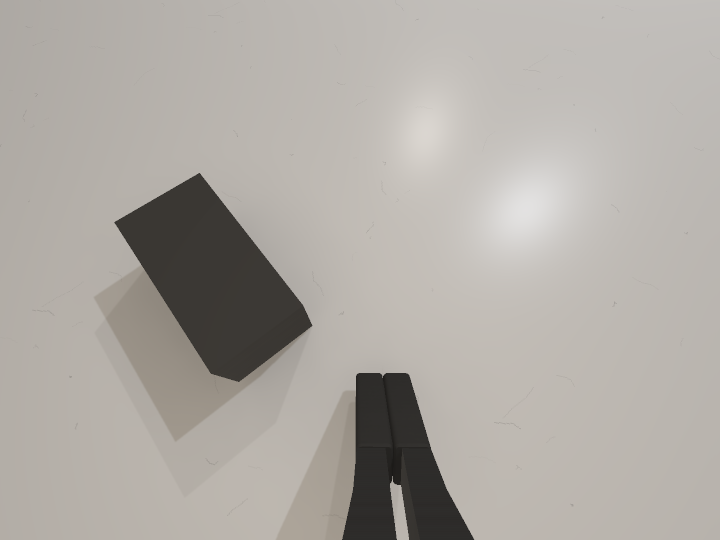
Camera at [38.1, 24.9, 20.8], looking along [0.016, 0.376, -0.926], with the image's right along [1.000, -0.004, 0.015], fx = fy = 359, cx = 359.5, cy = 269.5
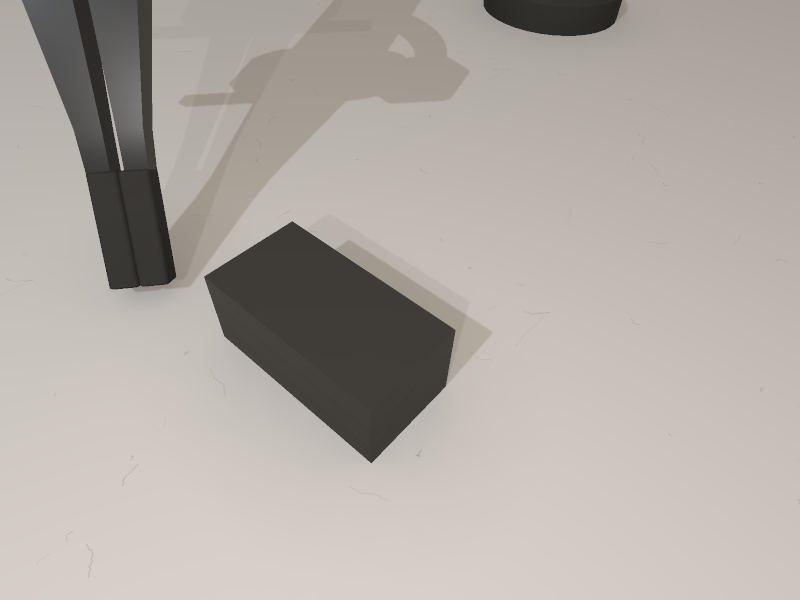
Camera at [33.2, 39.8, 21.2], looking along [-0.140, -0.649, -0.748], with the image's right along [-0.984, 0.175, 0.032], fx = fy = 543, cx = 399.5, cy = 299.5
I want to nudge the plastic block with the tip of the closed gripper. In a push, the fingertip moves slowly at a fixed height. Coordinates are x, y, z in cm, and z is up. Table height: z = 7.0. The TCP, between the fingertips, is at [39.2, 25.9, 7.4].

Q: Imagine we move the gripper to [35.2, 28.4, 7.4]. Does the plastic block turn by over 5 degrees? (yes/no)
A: no

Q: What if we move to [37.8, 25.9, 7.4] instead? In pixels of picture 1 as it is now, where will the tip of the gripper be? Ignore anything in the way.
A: [344, 388]

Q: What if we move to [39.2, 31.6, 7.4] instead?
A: [378, 242]
